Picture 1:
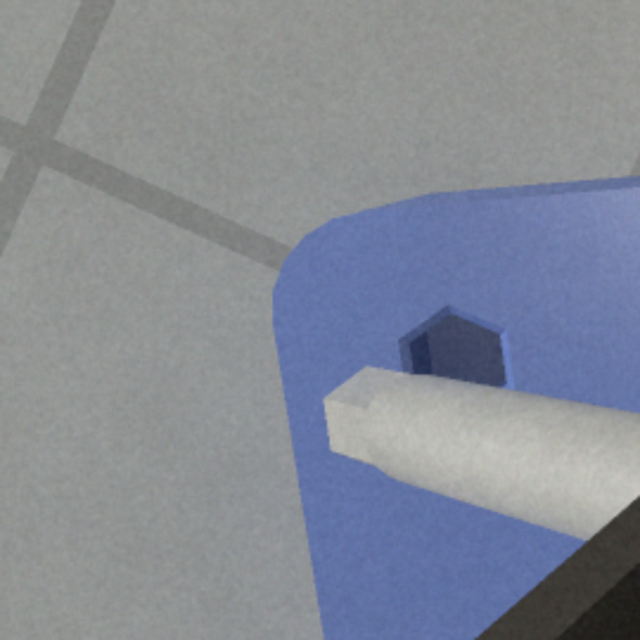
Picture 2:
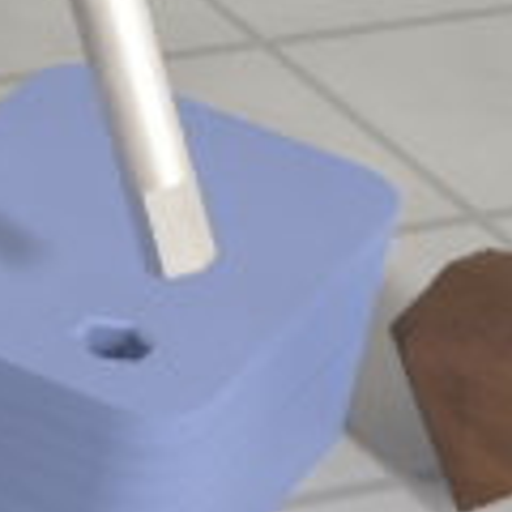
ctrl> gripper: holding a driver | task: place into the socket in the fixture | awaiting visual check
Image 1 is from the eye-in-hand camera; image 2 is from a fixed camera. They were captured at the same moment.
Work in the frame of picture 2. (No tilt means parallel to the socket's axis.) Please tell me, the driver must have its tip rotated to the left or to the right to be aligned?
To the left.
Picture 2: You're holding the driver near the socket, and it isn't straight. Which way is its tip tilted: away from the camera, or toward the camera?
toward
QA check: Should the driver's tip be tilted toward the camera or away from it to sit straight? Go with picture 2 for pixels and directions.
The tip should be tilted 8.9° away from the camera.
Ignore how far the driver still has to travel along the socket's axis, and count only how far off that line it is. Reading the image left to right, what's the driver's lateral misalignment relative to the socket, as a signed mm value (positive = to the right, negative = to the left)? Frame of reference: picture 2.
+5.1 mm
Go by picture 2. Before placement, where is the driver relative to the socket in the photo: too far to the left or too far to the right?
It's too far to the right.
